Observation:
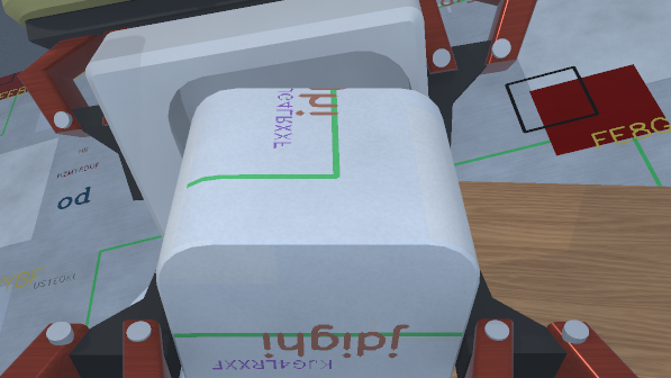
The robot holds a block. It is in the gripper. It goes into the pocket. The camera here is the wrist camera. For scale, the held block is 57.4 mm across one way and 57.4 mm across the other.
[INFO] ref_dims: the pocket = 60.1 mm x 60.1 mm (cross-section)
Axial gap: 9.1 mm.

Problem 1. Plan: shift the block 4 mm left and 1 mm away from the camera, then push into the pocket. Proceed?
Not yet. Swing the block's back end 4 degrees towards the camera, pivoting on its leading end. Twist it 10 degrees counterclockwise, as seen from its back end. Then make that move, and push it straight in.
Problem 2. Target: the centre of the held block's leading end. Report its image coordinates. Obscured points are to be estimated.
[317, 190]
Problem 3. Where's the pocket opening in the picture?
[302, 172]
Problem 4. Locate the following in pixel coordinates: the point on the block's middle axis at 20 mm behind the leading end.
[318, 246]
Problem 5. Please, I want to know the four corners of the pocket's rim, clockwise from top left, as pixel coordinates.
[152, 85], [408, 42], [424, 244], [225, 268]
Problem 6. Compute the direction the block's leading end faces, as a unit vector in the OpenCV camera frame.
[-0.01, -0.75, 0.66]
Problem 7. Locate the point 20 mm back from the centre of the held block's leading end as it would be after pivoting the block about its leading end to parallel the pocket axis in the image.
[316, 242]
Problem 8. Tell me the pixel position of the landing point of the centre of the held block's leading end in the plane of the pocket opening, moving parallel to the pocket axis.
[318, 169]
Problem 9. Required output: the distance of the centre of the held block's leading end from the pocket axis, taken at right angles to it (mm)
4
